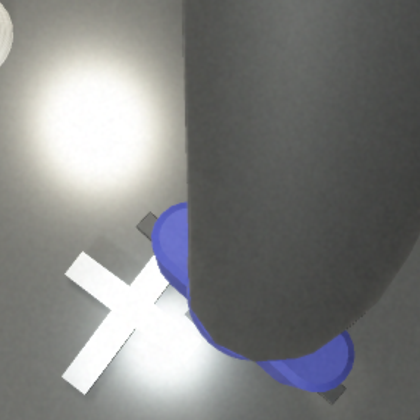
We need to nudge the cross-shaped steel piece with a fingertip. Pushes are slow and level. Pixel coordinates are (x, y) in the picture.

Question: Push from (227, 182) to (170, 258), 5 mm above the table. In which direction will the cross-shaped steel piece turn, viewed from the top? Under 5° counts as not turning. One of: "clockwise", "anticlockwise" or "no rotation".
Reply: no rotation
